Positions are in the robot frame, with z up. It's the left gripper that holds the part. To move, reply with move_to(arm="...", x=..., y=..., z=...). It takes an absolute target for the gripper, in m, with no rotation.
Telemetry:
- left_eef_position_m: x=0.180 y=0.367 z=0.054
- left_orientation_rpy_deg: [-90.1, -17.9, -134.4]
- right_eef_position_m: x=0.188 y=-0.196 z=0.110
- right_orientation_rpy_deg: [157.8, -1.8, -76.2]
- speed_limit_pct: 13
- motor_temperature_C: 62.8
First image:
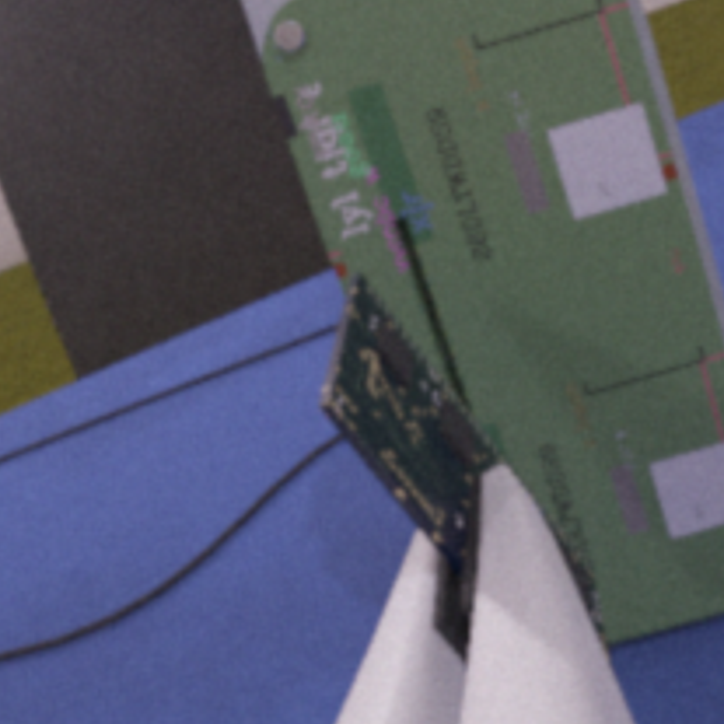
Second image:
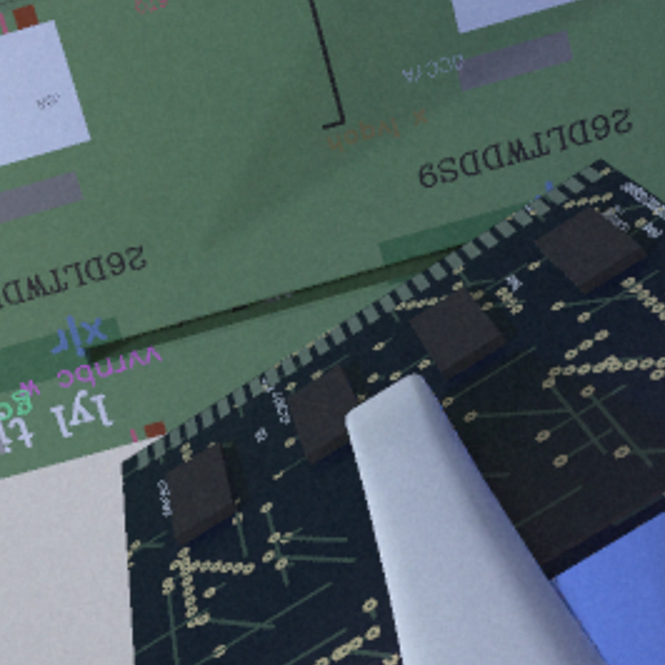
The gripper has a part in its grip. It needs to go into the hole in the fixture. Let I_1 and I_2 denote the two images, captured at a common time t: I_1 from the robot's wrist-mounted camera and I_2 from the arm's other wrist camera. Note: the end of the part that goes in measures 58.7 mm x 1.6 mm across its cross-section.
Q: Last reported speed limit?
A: 13%
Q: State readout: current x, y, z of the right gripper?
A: x=0.188 y=-0.196 z=0.110
